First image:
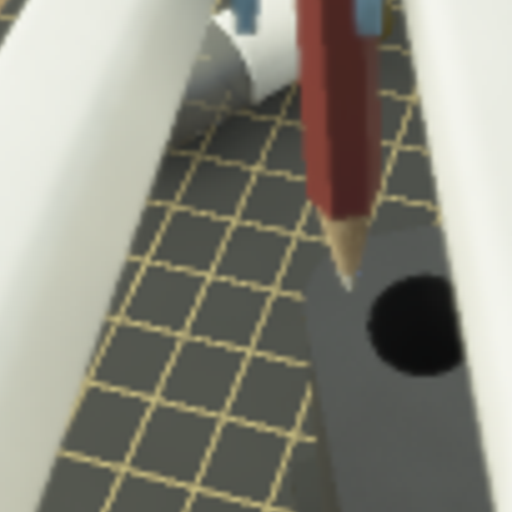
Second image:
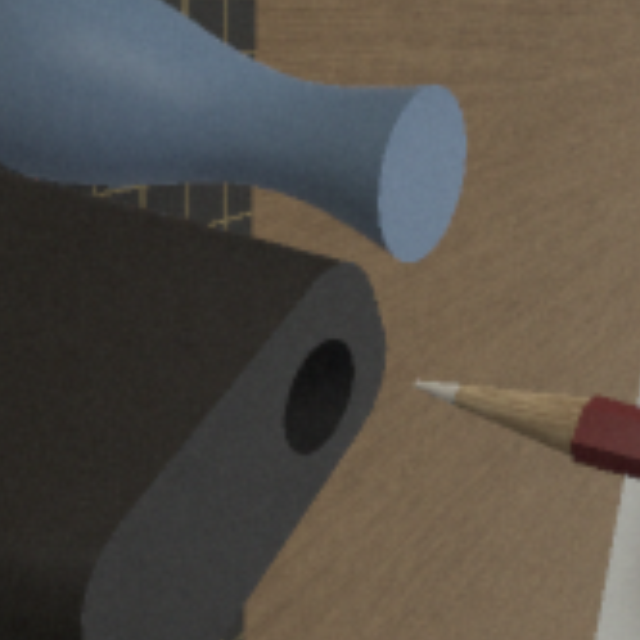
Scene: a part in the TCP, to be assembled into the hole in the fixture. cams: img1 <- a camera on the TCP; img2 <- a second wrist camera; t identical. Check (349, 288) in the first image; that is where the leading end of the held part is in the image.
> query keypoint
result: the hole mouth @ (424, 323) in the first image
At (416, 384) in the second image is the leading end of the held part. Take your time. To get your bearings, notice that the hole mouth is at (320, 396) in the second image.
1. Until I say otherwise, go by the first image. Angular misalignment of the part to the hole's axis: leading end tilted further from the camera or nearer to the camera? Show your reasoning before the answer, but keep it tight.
If it were straight, the part would be seen about 36° from end-on
It's seen about 34° from end-on
Its tail end leans 36 - 34 = 2° nearer to the camera, so its leading end points further from the camera
So: further
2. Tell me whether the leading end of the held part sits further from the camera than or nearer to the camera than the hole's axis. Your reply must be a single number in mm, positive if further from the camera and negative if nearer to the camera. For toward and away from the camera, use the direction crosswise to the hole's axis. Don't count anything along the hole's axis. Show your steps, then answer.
The first image: leading end at (349, 288), hole at (424, 323)
The second image: leading end at (416, 384), hole at (320, 396)
Let g be the gap along the axis, d the offset away from the first image's camera, and s the offset to the right in the first image
s ≈ -10.3 mm
In the first image it looks 4.6 mm out along the axis: 0.57 g + 0.82 d + 0.03 s = 4.6
In the second image it looks 9.0 mm out along the axis: 0.92 g + 0.27 d + 0.29 s = 9.0
Solving: g = 14.2 mm, d = -3.9 mm
So: -3.9
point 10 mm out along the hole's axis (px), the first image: (423, 279)
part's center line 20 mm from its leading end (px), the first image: (345, 194)
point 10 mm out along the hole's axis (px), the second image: (402, 415)
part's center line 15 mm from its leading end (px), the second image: (539, 416)
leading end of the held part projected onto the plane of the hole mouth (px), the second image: (293, 354)
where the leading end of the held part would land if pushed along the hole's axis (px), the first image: (353, 351)
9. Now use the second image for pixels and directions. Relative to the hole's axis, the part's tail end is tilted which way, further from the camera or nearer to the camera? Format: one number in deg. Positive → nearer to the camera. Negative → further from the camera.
1
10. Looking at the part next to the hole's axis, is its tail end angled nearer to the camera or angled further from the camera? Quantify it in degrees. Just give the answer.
1° nearer
